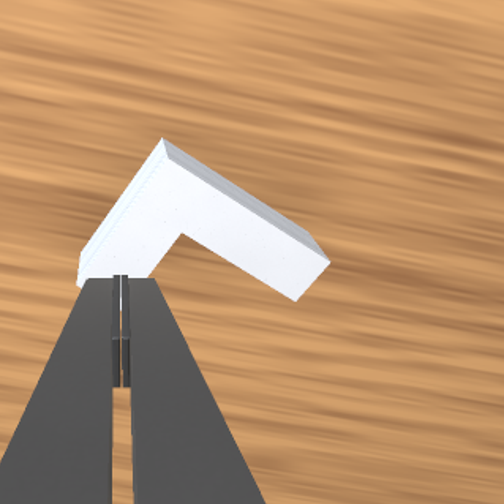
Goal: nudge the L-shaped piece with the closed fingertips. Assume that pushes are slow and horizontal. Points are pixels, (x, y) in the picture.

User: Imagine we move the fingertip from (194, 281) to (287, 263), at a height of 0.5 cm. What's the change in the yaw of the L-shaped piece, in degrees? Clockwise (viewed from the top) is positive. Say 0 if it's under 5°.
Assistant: -13

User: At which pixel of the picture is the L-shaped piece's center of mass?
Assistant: (192, 227)
